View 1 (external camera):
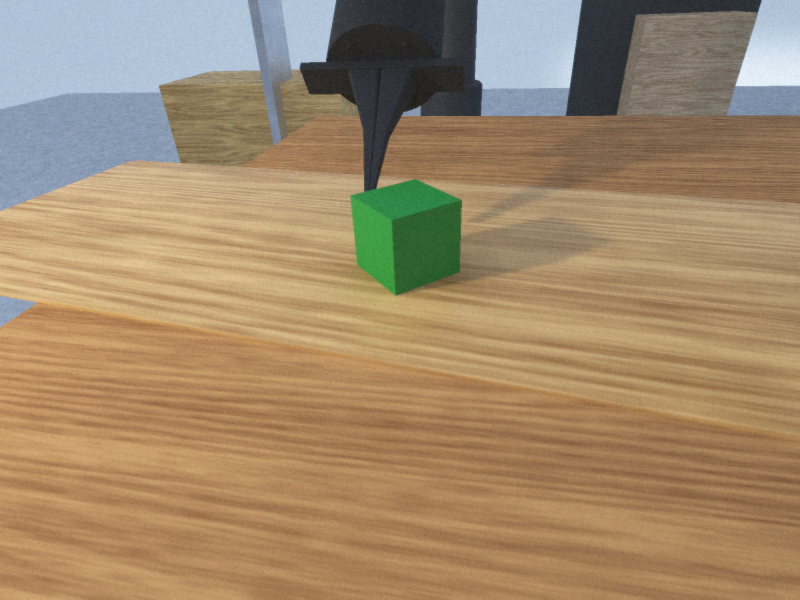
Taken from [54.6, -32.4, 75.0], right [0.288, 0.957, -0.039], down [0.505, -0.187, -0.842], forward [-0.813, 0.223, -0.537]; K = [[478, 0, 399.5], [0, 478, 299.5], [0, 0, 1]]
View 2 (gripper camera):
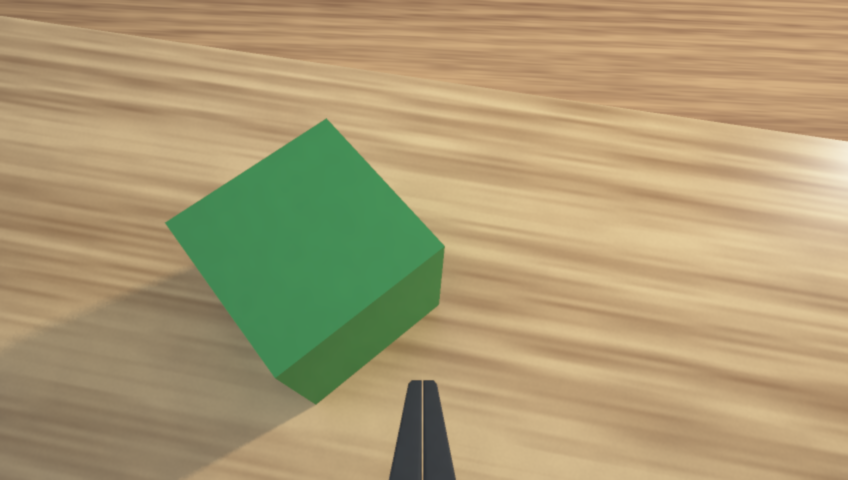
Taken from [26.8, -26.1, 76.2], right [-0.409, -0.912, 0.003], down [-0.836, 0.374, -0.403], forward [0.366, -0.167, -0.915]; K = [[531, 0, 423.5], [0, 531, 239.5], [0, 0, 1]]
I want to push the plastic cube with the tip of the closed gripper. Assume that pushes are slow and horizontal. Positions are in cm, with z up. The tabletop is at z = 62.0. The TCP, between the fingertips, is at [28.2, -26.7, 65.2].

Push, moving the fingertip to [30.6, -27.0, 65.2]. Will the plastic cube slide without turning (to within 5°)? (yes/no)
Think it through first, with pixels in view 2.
The push goes from [422, 385] to [389, 278].
In view 2, it goes mostly up.
The center of mass is at [321, 269]. Projected to the push's height, it's at [312, 251].
The push's line passes right of the center of mass.
Pushing up, right of the center of mass, turns it counterclockwise.
Answer: no
